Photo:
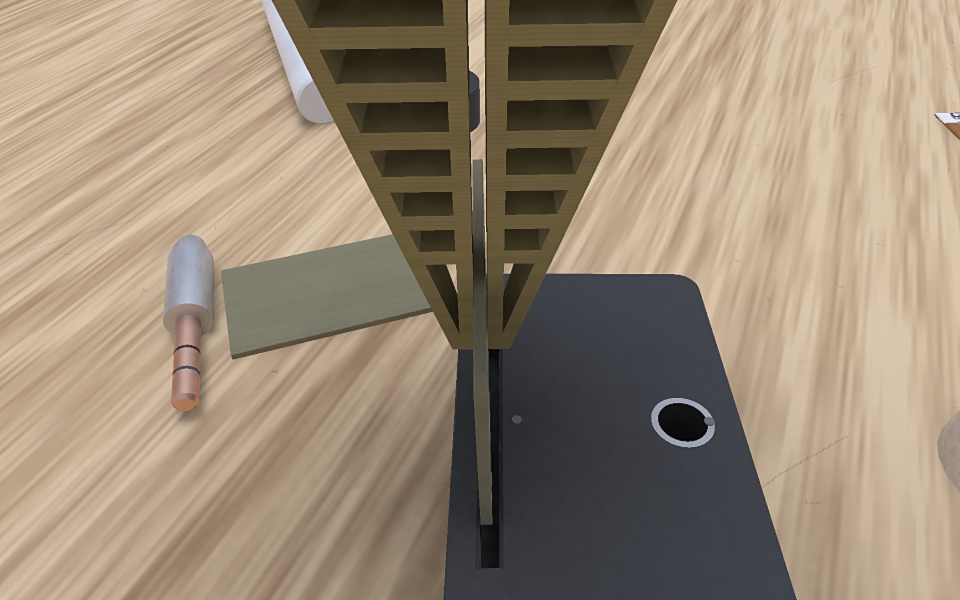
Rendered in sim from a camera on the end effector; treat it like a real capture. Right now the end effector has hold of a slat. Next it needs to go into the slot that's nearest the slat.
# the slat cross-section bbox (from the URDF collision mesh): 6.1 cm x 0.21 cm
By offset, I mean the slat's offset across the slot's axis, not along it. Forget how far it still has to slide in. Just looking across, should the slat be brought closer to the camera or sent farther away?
closer
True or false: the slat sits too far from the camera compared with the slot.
True
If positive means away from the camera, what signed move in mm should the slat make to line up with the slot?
-6.9 mm
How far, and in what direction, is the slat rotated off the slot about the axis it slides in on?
2 degrees counterclockwise
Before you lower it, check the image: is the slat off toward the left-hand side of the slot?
Yes
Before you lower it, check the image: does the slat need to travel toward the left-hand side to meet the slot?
No
